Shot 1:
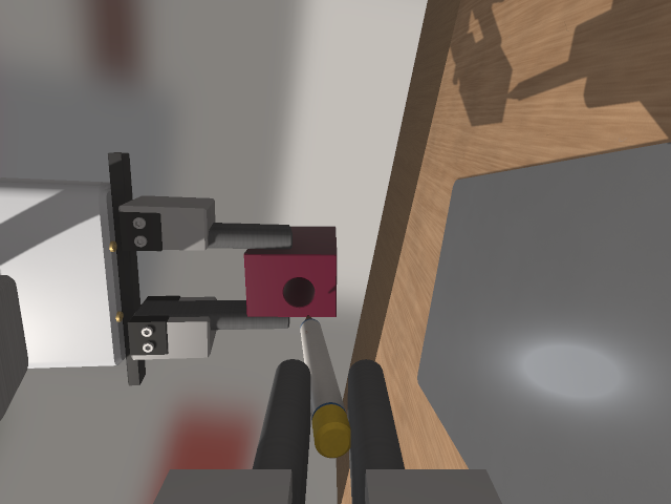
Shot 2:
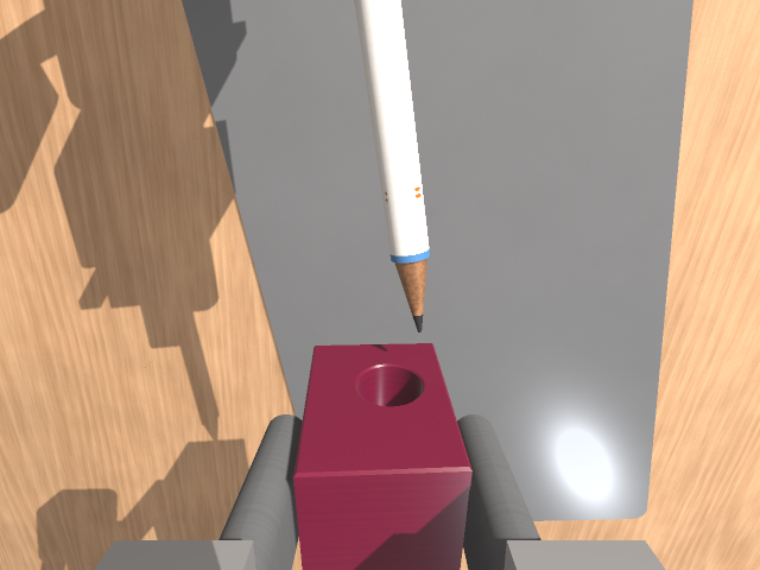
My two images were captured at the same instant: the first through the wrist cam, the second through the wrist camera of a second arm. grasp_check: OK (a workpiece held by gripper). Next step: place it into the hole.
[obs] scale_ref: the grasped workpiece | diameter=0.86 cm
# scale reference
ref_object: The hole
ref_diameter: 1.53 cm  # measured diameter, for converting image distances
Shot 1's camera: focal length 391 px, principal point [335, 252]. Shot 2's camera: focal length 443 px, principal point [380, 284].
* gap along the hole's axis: 0.0109 m
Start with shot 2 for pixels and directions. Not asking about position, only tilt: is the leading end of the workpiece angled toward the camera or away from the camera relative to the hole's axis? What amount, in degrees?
toward, 6 degrees
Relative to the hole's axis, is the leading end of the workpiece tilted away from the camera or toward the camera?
toward
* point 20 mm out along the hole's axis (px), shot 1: [295, 309]
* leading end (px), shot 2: [419, 331]
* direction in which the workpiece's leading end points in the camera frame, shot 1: [-0.13, -0.13, 0.98]
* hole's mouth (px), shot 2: [389, 383]
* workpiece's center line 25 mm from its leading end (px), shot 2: [406, 225]
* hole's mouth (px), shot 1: [299, 292]
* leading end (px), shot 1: [308, 316]
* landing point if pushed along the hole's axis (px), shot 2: [417, 371]
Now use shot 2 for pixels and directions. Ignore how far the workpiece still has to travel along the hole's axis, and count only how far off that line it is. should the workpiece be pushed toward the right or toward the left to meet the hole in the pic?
toward the left
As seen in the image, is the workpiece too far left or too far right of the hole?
Too far right
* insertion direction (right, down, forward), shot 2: [-0.01, 0.91, 0.41]
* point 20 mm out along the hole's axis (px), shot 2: [391, 306]
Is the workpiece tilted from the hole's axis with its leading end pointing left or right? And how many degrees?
right, 9 degrees
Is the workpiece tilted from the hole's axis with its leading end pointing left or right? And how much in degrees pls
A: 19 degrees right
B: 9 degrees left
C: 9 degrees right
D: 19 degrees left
C
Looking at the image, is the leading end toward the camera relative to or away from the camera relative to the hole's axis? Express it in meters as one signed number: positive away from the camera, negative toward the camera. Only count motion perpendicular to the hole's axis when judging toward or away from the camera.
+0.0056
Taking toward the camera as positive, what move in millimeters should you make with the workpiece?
5.6 mm
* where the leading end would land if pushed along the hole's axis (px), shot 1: [309, 306]
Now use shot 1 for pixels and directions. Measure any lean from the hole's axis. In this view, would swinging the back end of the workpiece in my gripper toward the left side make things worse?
No
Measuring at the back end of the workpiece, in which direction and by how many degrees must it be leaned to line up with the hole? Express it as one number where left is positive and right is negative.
+5°
